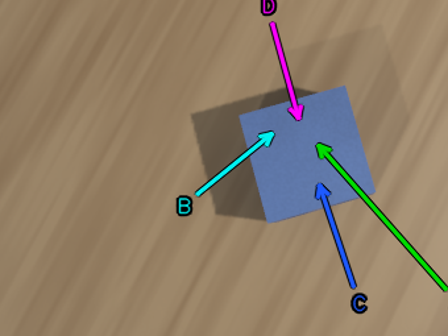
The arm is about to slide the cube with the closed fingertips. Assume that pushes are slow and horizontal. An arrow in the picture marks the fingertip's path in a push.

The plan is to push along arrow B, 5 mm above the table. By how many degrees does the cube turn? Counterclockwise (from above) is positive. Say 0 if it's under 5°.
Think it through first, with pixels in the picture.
The push goes from (197, 193) to (271, 134).
In the picture, it goes mostly right.
The center of mass is at (309, 156).
The push's line passes above the center of mass.
Pushing right, above the center of mass, turns it clockwise.
Answer: -27
